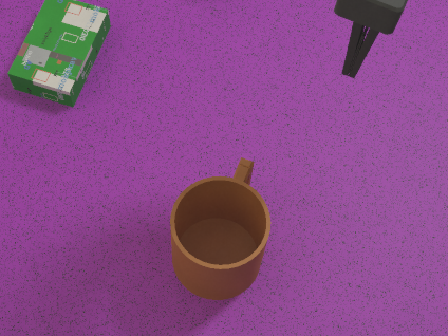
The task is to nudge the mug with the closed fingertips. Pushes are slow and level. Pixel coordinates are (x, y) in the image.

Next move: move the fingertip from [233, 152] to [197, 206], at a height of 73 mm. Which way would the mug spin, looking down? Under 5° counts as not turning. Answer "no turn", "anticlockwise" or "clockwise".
anticlockwise
